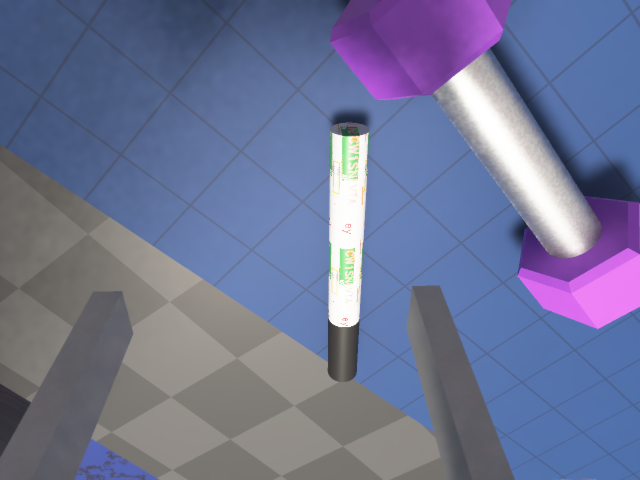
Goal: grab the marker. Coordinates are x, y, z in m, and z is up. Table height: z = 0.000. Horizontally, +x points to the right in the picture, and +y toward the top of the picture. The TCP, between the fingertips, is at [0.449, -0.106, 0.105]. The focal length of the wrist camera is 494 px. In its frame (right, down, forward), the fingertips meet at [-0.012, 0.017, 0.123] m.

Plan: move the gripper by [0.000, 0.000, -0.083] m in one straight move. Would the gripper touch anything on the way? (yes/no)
no
